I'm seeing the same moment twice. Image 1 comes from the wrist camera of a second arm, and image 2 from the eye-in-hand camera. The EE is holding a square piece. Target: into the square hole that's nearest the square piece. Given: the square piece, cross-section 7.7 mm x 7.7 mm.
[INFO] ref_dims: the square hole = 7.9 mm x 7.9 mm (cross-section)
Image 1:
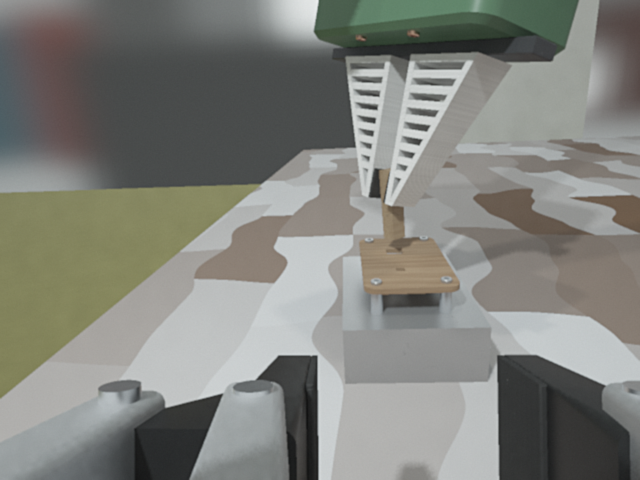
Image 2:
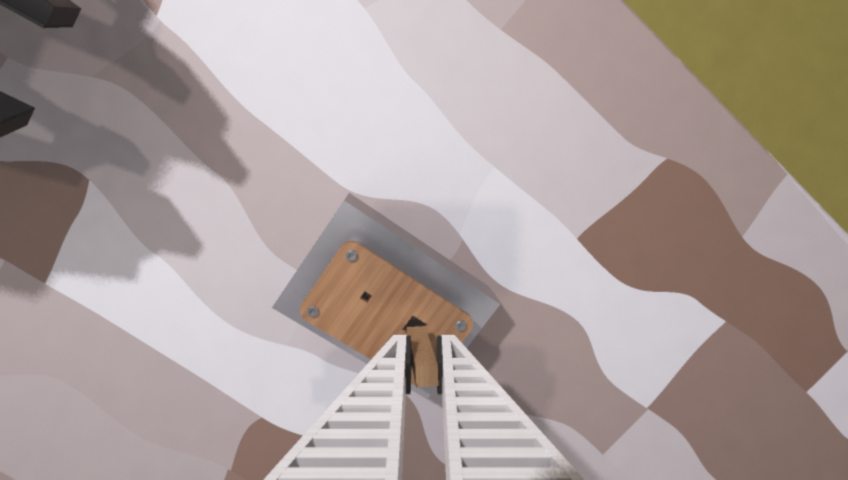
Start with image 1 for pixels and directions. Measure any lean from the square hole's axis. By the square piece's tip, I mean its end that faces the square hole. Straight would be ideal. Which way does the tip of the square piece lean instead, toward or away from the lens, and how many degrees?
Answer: Toward the lens, 1.5°
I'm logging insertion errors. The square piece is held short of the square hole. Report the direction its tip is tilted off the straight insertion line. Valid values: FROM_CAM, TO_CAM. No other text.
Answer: TO_CAM
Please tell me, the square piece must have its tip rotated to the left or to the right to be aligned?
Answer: To the left.
